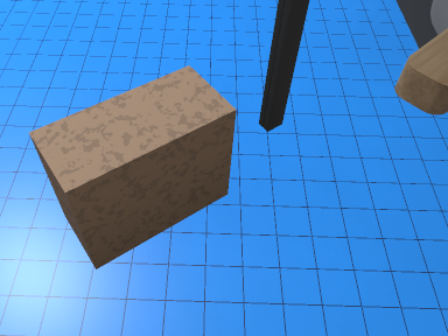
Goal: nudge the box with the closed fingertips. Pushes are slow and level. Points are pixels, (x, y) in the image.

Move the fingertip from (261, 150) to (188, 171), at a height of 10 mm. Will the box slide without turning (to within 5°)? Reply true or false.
true
